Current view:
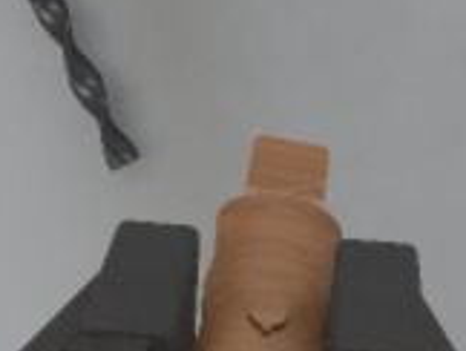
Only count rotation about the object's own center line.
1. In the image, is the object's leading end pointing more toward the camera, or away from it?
Away
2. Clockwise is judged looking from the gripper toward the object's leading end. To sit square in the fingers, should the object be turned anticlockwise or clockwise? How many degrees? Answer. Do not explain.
5.3 degrees anticlockwise
